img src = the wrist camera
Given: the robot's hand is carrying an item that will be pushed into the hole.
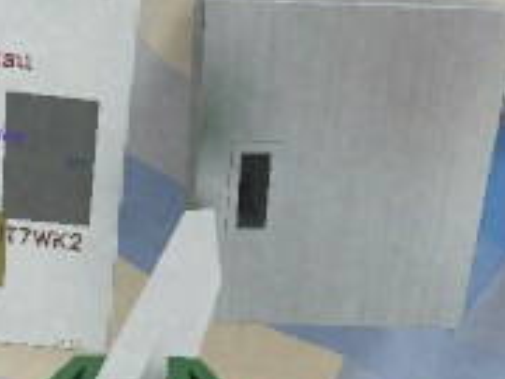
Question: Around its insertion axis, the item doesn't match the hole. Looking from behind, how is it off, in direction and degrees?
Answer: Counter-clockwise by 9°
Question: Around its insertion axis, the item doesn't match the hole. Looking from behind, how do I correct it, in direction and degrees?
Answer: Clockwise by 9°
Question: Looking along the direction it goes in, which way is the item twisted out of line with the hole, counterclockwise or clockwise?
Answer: It's twisted 9° counterclockwise out of line.
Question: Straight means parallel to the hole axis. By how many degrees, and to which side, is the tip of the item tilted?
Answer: 11° to the right
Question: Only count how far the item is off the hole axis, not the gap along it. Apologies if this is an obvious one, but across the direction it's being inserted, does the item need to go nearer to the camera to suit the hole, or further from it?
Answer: nearer
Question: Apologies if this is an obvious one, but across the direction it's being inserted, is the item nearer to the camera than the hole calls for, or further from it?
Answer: further
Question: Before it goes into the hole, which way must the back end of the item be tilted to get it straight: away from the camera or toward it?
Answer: The back end must be tilted 4° away from the camera.
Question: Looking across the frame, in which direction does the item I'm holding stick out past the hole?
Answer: To the left.
